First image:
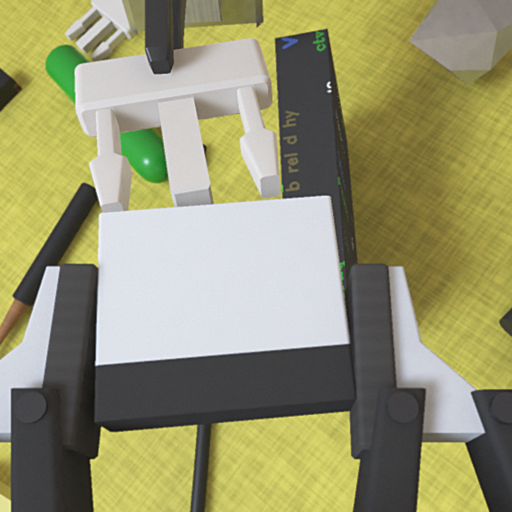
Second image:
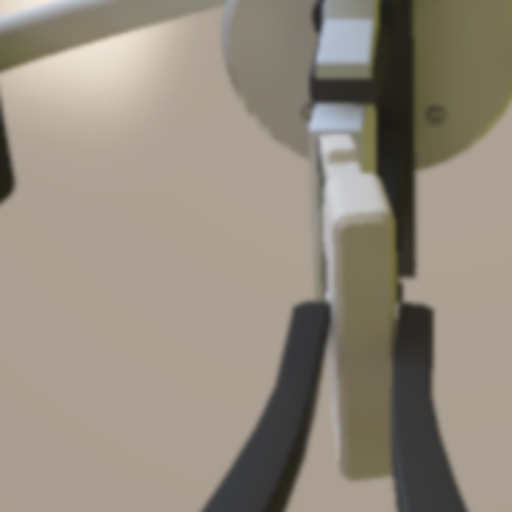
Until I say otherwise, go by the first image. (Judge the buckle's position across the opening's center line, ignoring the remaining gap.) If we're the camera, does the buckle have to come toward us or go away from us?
toward us
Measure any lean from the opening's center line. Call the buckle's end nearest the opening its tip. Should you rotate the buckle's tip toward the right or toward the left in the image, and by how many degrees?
Toward the left, 5.6°
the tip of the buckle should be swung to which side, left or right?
left
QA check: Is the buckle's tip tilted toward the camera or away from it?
The tip is tilted 12.6° toward the camera.
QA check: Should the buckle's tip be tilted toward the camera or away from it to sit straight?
The tip should be tilted 12.6° away from the camera.
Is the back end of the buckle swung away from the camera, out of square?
Yes
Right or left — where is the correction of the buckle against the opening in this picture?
Right
